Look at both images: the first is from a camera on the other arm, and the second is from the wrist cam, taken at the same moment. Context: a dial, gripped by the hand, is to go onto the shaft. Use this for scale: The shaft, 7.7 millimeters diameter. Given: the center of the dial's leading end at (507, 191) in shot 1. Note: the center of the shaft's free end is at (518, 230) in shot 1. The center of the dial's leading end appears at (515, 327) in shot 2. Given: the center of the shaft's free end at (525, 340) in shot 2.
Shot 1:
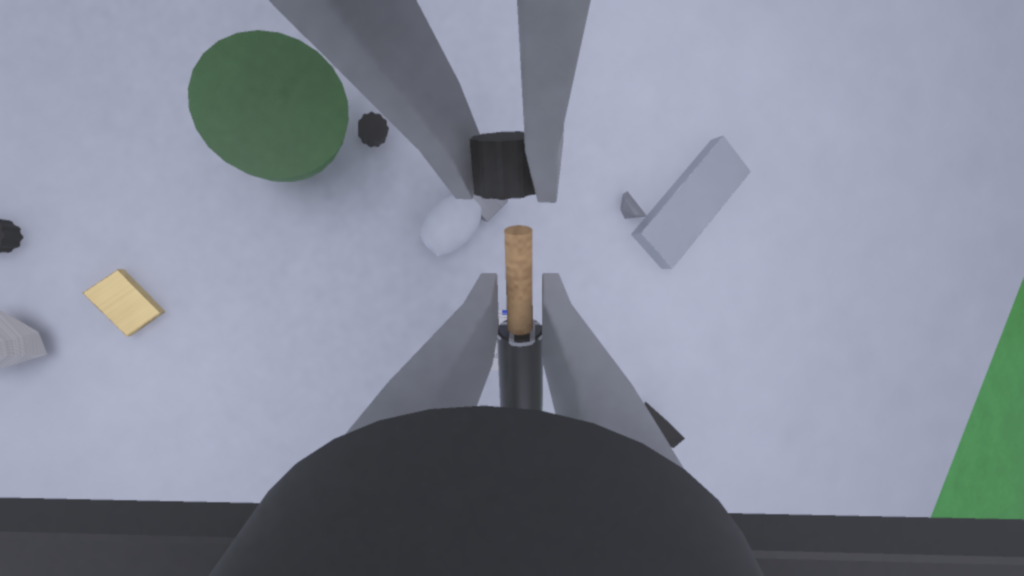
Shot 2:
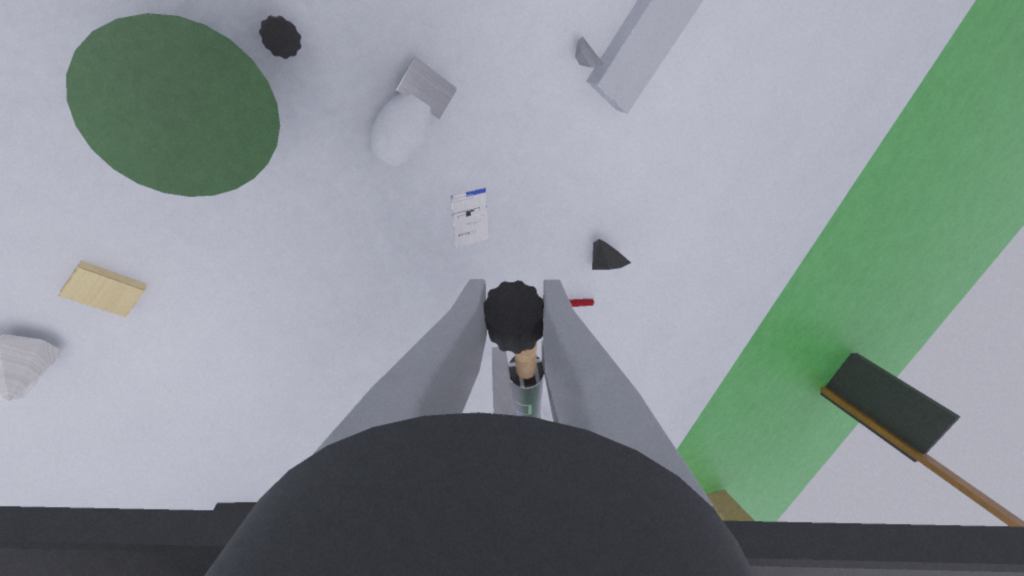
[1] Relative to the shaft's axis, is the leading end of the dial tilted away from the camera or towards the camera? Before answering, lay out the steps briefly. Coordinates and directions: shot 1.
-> Leading end at (507, 191)
10 mm back along its center line: (505, 151)
If it were straight, that would be at (506, 152)
The difference has a component of 0.3 px away from the camera
At about 0.83 px/mm, that's 0.3 / 0.83 = 0.4 mm
Its back end leans asin(0.4 / 10) = 2° that way, so its leading end points towards the camera
Final answer: Towards
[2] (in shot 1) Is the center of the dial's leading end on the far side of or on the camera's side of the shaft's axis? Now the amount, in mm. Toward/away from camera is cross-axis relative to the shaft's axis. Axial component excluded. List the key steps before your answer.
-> Shot 1: leading end at (507, 191), shaft at (518, 230)
Shot 2: leading end at (515, 327), shaft at (525, 340)
Let g be the gap along the axis, d the offset away from shot 1's camera, and s the offset to the right in shot 1
s ≈ -2.7 mm
In shot 1 it looks 10.2 mm out along the axis: 0.94 g + 0.35 d = 10.2
In shot 2 it looks 3.9 mm out along the axis: 0.35 g + 0.92 d + 0.17 s = 3.9
Solving: g = 10.6 mm, d = 0.7 mm
Final answer: 0.7 mm to the far side
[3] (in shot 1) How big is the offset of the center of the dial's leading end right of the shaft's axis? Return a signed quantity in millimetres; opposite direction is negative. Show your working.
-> Leading end at (507, 191), shaft at (518, 230)
Gap along the axis ≈ 10.7 mm
Pushed straight on, it lands at (508, 229)
Its miss has a component of 10.0 px left
Scale that way ≈ 3.68 px/mm
Offset = 10.0 / 3.68 = 2.7 mm
Final answer: -2.7
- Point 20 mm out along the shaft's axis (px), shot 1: (516, 155)
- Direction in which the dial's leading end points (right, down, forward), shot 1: [0.05, 0.90, 0.43]
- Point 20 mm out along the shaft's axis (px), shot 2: (524, 315)
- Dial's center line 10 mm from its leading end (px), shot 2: (513, 312)
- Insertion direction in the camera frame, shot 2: [0.03, 0.45, 0.89]
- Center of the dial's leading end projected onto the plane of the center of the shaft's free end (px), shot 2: (516, 339)
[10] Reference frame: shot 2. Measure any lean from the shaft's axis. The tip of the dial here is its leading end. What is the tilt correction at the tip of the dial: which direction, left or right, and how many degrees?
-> Left, 2°
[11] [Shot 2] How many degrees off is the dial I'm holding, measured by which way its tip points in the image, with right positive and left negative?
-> 2°
